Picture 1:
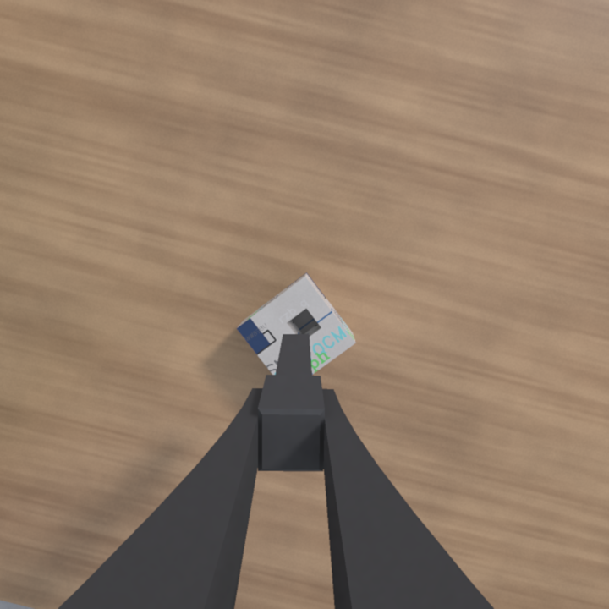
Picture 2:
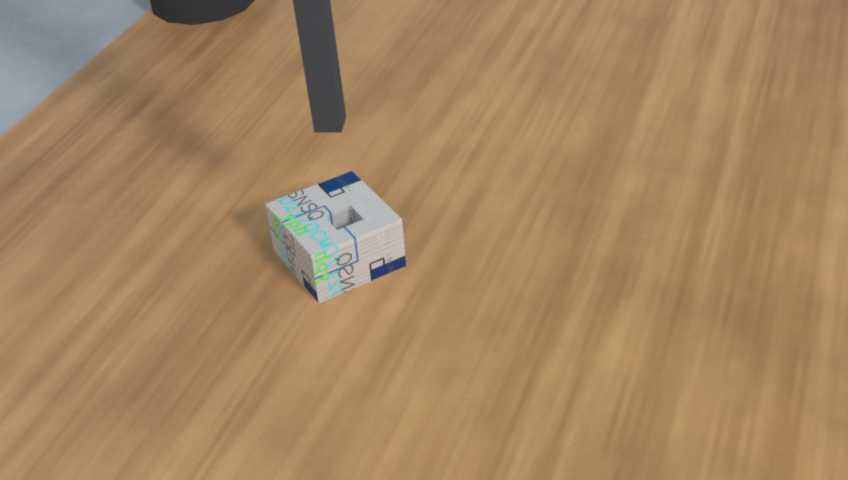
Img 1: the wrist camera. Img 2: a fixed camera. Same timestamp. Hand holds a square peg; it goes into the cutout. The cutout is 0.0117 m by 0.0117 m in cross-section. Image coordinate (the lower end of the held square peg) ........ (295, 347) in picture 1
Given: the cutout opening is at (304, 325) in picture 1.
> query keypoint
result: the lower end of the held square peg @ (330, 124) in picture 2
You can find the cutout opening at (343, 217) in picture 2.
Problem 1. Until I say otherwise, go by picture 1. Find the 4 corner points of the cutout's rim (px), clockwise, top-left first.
(286, 323), (306, 308), (321, 327), (301, 342)
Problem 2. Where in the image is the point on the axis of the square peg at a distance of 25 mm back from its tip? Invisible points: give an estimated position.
(295, 364)
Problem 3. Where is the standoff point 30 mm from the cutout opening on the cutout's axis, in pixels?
(301, 338)
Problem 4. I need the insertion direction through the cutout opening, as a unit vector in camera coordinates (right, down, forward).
[0.03, -0.14, 0.99]
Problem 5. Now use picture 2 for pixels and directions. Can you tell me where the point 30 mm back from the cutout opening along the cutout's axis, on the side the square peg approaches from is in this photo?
(335, 152)
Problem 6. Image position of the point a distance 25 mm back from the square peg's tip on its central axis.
(321, 65)
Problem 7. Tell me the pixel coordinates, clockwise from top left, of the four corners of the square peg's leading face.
(319, 116), (346, 116), (341, 132), (314, 132)
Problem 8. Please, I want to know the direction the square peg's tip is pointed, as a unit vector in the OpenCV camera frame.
[0.07, 0.77, 0.64]
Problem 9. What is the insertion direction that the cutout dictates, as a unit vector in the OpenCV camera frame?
[0.06, 0.79, 0.61]
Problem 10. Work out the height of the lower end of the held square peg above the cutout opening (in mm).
41.4
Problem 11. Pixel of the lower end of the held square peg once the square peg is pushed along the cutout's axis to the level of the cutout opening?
(342, 214)
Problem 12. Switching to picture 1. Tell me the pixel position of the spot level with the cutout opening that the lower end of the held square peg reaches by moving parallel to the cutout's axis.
(300, 327)
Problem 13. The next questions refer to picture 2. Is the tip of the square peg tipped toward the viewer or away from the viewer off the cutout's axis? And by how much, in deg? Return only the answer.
2° away
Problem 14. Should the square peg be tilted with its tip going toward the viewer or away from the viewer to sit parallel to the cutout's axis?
Toward
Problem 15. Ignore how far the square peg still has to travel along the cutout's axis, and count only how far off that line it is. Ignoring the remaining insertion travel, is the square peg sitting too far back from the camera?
Yes.
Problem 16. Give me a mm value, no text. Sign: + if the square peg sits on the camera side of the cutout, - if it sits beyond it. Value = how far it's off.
-1.9
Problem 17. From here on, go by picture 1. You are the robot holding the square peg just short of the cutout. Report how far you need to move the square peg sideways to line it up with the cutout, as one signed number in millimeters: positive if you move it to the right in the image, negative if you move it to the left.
+1.7 mm
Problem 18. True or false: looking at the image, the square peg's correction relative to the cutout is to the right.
True
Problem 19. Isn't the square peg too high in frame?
No
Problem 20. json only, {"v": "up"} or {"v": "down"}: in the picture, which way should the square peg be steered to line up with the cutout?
{"v": "up"}
